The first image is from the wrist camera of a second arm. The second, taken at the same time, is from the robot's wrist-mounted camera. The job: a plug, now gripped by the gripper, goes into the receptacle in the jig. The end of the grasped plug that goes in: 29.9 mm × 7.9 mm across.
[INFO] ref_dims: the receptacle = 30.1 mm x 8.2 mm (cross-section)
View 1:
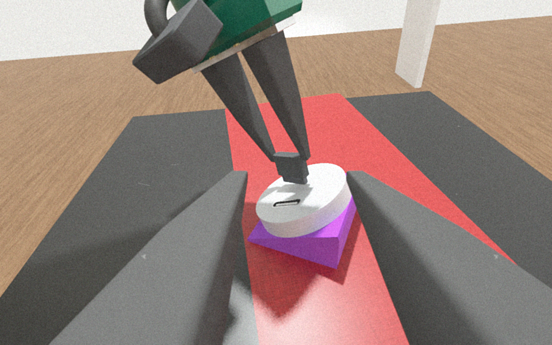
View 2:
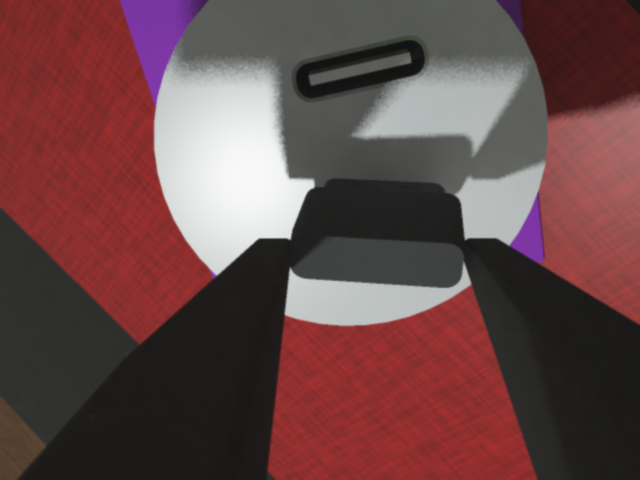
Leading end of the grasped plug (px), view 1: (295, 181)
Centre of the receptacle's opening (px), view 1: (285, 203)
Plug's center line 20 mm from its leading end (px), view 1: (290, 164)
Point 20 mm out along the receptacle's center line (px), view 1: (277, 186)
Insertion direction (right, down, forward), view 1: [0.42, 0.82, 0.39]
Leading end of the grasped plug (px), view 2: (383, 195)
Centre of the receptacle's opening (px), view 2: (359, 69)
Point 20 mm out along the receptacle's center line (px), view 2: (363, 84)
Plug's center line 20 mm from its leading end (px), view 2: (378, 235)
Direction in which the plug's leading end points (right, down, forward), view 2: [0.13, -0.50, 0.86]
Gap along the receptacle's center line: 5 mm
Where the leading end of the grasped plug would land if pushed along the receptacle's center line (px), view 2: (382, 188)
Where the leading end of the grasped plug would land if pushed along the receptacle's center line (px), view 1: (297, 185)
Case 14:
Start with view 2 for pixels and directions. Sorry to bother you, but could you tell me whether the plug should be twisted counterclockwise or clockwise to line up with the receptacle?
Counterclockwise
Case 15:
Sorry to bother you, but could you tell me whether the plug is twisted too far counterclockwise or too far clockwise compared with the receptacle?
Clockwise
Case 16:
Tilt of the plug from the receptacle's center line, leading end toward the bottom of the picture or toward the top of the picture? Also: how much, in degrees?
6° up
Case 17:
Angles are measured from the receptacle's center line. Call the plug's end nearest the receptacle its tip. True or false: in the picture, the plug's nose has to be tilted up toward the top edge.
False
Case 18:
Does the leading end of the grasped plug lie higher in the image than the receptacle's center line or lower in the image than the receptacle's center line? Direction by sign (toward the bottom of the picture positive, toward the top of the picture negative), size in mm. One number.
29
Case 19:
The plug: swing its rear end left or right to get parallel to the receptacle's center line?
Right
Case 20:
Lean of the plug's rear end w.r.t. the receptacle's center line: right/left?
Left
